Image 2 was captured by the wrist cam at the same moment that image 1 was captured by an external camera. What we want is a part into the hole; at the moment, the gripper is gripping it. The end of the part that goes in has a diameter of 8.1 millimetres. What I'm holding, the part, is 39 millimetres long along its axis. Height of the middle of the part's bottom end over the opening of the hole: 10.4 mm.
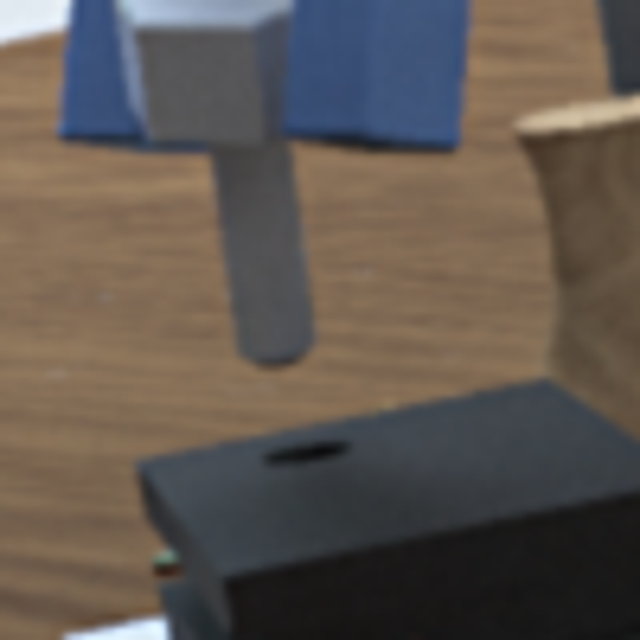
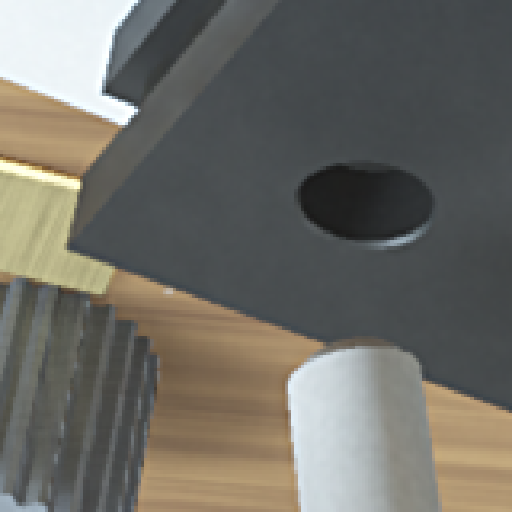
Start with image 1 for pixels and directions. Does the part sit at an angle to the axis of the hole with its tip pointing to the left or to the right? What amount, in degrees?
left, 2.2 deg

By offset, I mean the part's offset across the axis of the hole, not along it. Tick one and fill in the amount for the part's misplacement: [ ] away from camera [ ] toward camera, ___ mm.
Toward camera, 0.9 mm

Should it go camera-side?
No.

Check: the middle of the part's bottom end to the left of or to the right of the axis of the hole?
left

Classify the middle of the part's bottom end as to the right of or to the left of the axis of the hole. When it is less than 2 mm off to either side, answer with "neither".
neither

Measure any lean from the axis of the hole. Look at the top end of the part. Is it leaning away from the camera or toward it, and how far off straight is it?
Toward the camera, 12.6 degrees

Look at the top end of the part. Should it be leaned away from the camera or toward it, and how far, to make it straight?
Away from the camera, 12.6 degrees
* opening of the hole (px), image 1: (307, 453)
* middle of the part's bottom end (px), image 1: (278, 356)
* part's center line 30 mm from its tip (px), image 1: (239, 71)
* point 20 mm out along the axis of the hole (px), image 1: (272, 258)
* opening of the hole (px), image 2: (365, 205)
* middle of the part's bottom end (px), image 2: (352, 359)
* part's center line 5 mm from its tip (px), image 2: (362, 438)
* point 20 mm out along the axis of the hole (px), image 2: (339, 495)
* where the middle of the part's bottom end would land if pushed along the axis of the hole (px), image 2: (365, 219)
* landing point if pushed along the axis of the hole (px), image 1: (295, 456)
